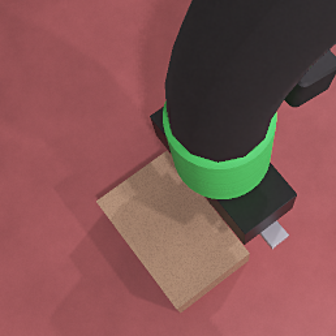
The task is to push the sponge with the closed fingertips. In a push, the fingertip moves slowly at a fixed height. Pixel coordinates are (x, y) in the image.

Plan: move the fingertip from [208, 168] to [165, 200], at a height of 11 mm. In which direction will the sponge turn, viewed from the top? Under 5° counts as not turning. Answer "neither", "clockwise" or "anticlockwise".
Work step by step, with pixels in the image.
In the image, it goes mostly left.
The center of mass is at [173, 231].
The push's line passes above the center of mass.
Pushing left, above the center of mass, turns it counterclockwise.
Answer: anticlockwise
